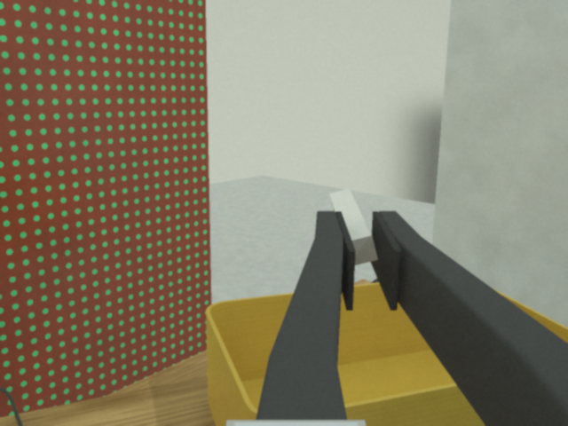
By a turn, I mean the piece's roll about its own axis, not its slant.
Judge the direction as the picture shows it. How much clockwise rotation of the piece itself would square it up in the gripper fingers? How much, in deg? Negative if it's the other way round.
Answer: +16

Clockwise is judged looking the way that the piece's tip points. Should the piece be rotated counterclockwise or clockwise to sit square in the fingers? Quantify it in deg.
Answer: clockwise, 16 deg

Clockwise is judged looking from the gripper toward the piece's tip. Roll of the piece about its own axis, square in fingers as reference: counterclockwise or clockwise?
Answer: counterclockwise

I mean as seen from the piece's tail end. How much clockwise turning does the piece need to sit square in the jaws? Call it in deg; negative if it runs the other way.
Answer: +16
